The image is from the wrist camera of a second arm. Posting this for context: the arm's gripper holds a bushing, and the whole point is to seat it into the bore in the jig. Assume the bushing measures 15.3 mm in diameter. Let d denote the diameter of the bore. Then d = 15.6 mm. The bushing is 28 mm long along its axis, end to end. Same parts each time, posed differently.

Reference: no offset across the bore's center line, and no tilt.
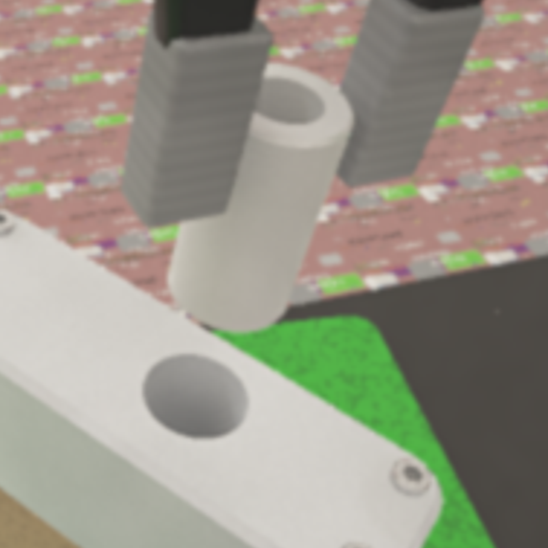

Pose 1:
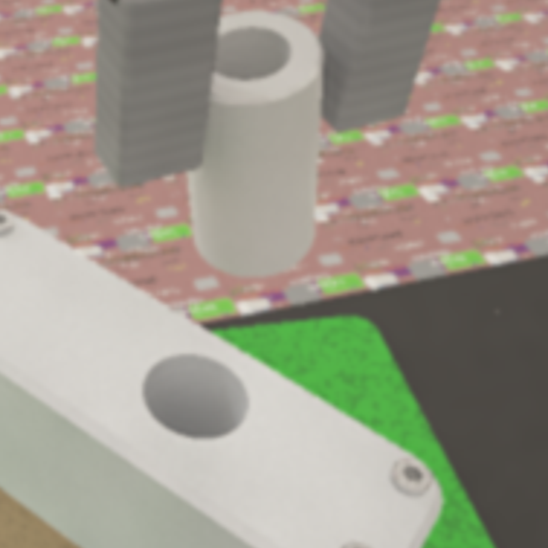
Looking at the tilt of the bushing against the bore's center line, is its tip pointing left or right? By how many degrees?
Right, 12°
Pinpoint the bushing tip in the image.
x=253, y=231

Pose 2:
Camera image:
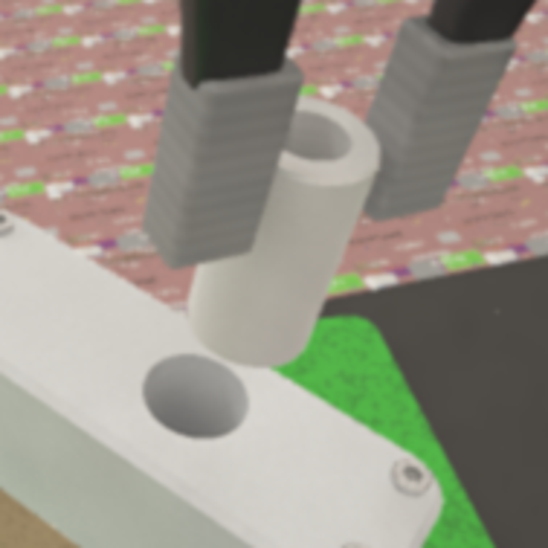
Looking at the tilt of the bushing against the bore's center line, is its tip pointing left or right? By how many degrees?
0°
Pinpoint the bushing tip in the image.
x=247, y=320

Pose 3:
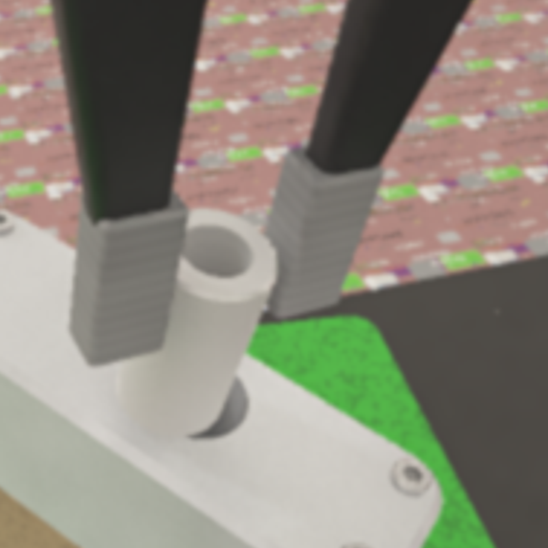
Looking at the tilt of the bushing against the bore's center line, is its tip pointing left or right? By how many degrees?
Left, 2°
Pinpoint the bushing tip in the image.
x=169, y=390

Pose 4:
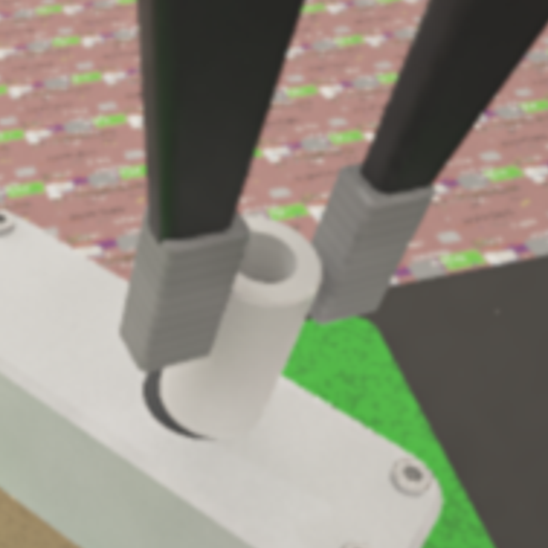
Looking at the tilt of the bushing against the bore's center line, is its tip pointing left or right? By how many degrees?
Left, 1°
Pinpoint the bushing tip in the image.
x=213, y=393

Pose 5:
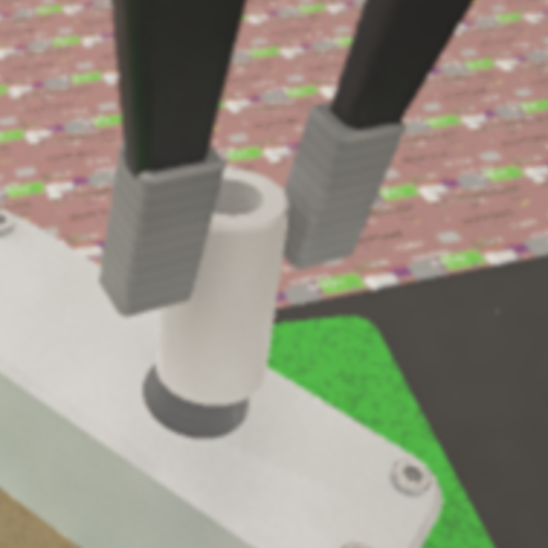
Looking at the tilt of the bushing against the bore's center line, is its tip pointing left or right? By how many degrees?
Right, 8°
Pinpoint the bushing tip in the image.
x=210, y=367

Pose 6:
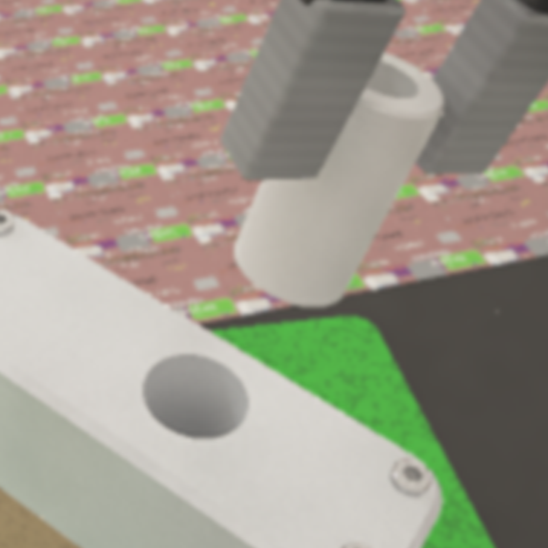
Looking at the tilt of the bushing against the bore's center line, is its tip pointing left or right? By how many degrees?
Left, 5°
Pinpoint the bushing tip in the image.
x=290, y=265

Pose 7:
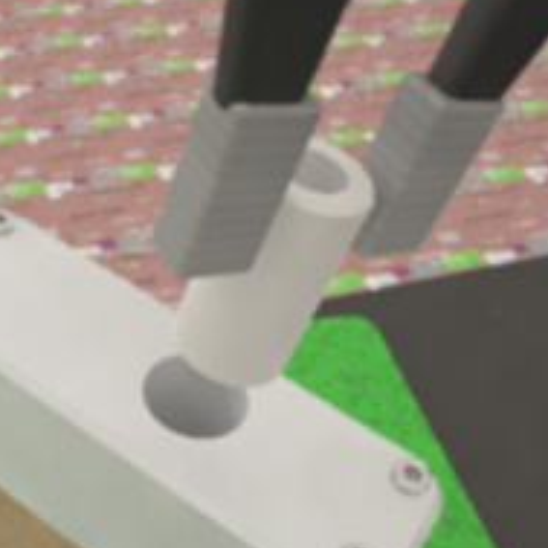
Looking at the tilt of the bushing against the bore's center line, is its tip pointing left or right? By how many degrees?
Left, 6°
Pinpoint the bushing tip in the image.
x=229, y=342
